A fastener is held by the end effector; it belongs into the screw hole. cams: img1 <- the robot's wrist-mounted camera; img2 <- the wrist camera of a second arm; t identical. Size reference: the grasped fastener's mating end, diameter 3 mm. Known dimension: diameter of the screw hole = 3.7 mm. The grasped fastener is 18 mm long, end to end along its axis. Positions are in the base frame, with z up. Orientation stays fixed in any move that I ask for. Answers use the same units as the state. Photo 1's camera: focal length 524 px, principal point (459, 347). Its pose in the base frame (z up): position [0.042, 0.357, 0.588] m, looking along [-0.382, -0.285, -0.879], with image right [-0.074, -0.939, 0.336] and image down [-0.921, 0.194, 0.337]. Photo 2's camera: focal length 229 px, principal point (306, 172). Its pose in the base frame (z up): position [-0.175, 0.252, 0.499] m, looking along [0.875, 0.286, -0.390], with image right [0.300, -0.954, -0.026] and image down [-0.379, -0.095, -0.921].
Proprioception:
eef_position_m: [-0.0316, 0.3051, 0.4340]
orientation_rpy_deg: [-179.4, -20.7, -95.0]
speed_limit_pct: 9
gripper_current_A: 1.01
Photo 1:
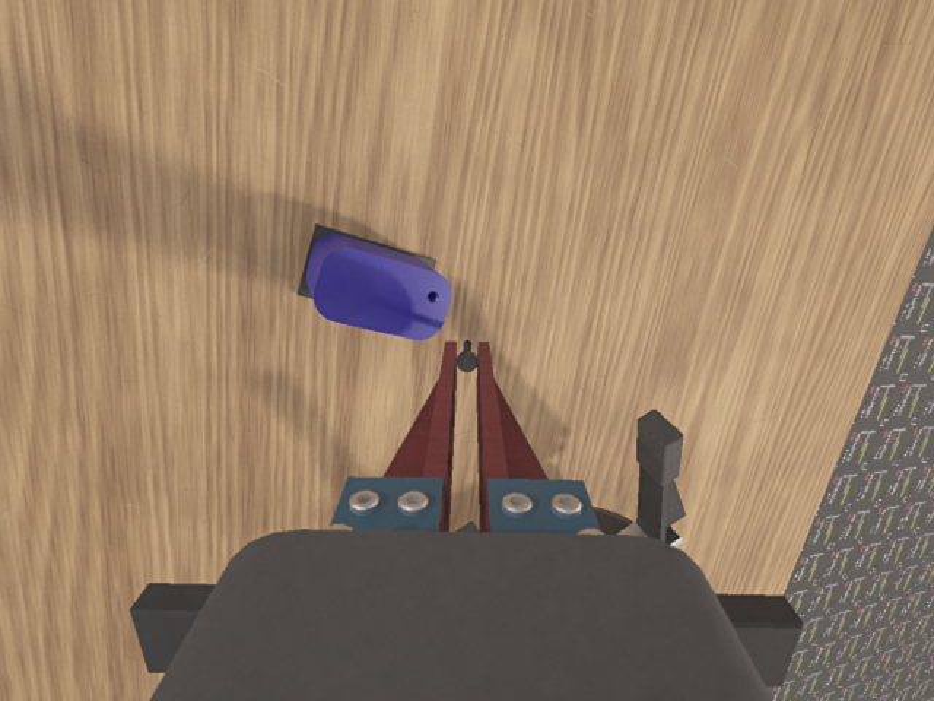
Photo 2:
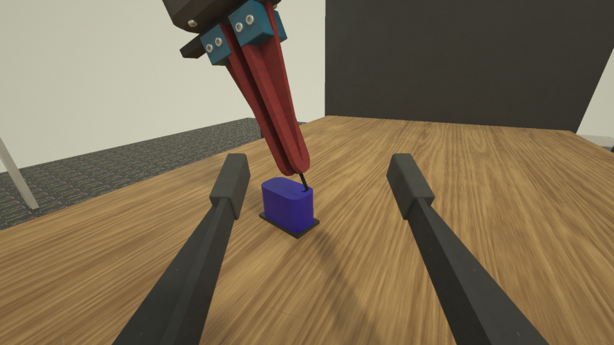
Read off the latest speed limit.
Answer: 9%

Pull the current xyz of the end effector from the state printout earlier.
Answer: [-0.0316, 0.3051, 0.4340]

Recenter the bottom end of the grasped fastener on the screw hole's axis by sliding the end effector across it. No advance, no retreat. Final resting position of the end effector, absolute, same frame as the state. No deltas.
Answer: [-0.0149, 0.3137, 0.4340]
